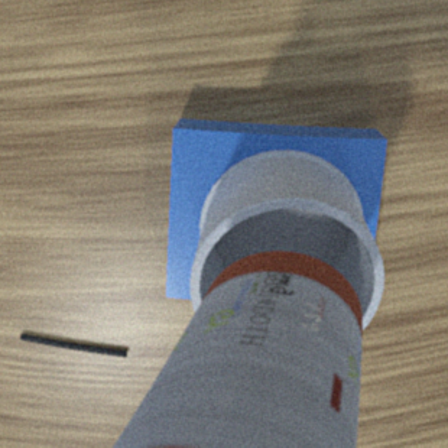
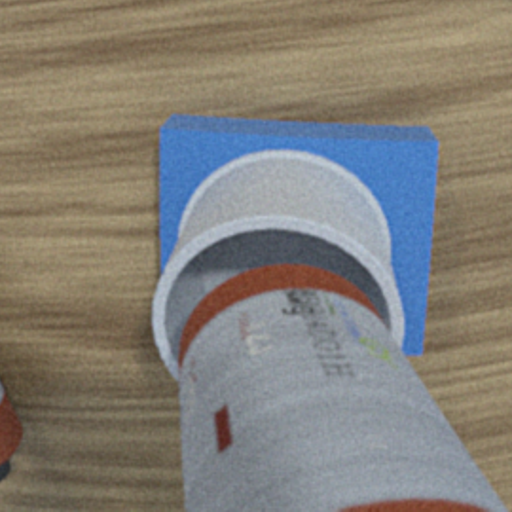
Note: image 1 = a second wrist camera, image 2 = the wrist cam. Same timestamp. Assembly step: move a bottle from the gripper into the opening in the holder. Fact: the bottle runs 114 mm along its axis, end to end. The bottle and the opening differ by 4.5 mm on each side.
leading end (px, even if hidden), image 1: [282, 317]
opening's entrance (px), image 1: [287, 288]
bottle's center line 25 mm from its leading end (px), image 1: [268, 365]
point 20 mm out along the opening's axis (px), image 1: [290, 320]
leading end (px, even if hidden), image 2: [282, 352]
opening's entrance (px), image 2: [277, 331]
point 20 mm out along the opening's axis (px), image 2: [273, 373]
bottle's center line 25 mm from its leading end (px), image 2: [301, 411]
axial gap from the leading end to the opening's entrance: 14.4 mm
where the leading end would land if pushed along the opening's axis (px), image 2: [284, 323]
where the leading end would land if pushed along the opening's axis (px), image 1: [281, 294]

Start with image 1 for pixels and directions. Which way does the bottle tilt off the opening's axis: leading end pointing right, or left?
right

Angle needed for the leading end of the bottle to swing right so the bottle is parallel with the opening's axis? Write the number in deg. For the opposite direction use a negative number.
-10

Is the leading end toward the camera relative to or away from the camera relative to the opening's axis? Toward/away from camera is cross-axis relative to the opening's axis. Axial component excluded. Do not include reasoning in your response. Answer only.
away
